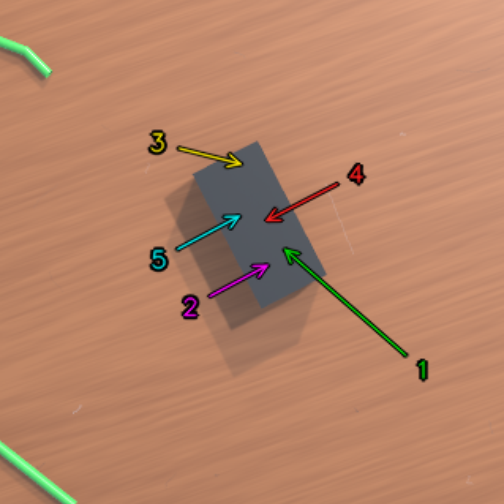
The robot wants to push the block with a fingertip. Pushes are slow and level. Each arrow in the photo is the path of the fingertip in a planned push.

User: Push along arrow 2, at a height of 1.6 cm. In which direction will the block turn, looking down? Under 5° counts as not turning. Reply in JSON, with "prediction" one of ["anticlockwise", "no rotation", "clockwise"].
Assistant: {"prediction": "anticlockwise"}
